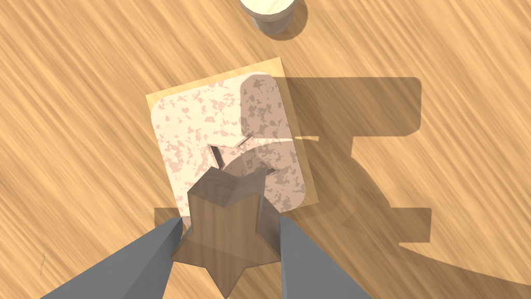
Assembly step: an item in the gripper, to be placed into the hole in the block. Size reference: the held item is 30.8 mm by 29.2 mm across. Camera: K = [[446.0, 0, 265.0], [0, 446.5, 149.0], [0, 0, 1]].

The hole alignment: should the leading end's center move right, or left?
Left
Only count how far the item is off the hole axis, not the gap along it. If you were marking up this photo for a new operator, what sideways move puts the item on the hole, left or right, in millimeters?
Left, 4.5 mm
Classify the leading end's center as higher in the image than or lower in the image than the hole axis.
Lower
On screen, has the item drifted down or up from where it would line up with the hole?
Down
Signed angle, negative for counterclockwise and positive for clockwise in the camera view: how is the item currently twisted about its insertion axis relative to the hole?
15.2°
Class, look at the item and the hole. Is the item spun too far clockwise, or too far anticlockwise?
clockwise
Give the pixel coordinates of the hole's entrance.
(239, 169)
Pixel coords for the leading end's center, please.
(239, 202)
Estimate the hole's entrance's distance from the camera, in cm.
19.9 cm
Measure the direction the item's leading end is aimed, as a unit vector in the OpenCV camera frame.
[0.04, -0.13, 0.99]
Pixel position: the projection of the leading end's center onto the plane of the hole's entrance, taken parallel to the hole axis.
(249, 178)
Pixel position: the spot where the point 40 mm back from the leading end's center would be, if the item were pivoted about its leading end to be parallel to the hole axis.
(225, 241)
